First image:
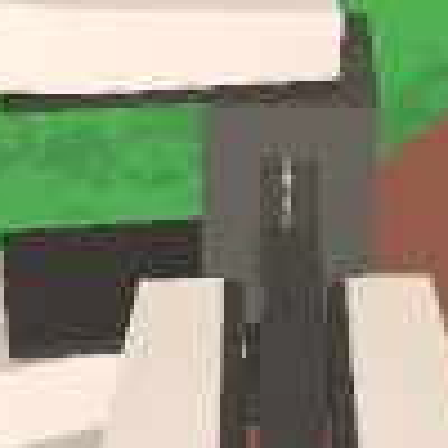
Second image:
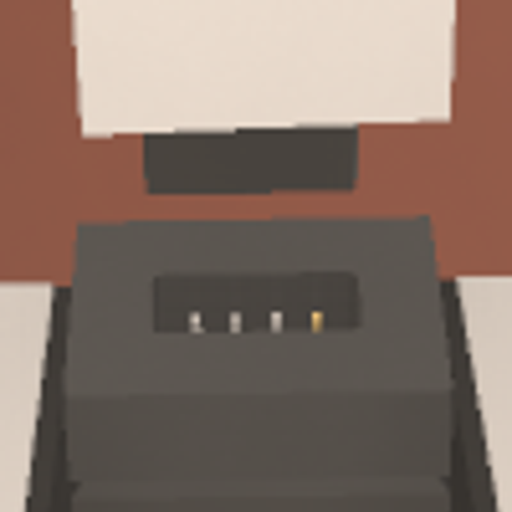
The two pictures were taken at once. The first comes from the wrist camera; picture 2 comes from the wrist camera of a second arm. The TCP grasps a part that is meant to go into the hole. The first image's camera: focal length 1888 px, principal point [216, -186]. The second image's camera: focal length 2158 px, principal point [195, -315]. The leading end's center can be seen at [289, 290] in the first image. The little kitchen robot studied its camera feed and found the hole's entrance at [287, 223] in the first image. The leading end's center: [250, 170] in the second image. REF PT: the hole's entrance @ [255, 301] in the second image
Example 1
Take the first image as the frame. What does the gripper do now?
It's lined up and straight, so guide it straight in.
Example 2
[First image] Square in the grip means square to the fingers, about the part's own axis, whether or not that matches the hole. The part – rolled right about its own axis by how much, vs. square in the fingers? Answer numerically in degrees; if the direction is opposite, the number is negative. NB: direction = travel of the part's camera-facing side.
2
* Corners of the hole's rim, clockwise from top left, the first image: [260, 157], [318, 158], [315, 288], [257, 287]
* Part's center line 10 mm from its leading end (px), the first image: [291, 351]
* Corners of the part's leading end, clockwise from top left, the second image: [147, 147], [353, 144], [357, 194], [145, 198]
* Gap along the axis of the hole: 12.4 mm
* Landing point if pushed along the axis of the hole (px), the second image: [253, 301]
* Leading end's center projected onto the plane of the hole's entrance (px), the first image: [288, 222]
